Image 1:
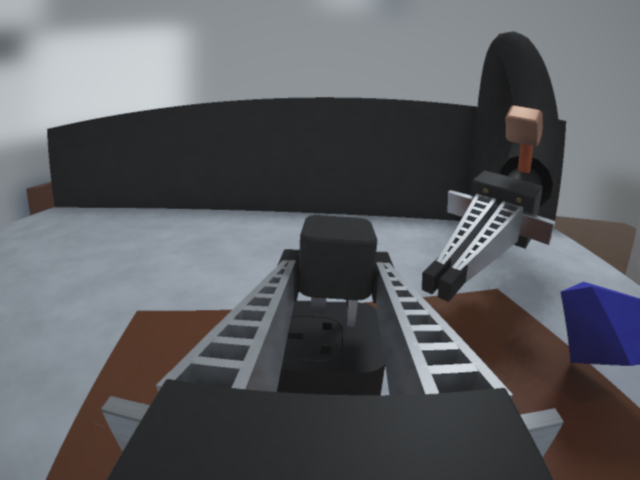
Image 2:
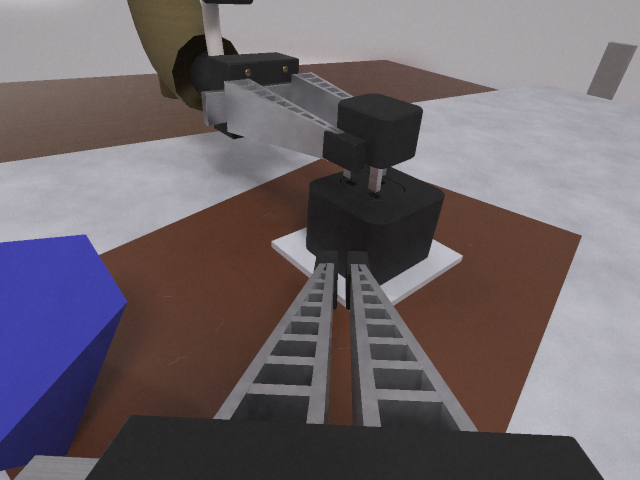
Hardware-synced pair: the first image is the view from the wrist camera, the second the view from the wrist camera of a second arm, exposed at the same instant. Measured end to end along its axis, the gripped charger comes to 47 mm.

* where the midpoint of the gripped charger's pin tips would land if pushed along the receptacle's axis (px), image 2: (369,194)
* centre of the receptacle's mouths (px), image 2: (372,185)
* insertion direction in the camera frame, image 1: [-0.01, 0.95, 0.31]

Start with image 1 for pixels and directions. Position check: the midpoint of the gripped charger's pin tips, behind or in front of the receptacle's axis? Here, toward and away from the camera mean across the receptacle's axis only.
behind

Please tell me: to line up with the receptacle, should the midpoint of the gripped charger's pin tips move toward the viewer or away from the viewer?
toward
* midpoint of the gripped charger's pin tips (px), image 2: (371,179)
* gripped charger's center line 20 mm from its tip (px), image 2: (374,149)
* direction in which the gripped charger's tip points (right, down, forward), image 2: [-0.03, 0.81, 0.58]
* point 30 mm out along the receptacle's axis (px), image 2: (378,143)
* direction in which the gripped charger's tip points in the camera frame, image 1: [-0.05, 0.95, 0.32]
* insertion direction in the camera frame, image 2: [-0.07, 0.83, 0.56]

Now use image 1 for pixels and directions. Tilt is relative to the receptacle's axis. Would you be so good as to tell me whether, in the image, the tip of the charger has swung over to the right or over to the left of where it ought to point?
It has swung 2.6° over to the left.

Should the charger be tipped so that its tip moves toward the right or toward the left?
Its tip should move toward the right.
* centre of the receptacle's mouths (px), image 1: (308,336)
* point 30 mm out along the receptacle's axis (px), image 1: (308,285)
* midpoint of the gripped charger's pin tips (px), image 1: (332,311)
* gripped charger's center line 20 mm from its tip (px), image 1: (334,278)
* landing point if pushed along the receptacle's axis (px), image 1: (331,328)
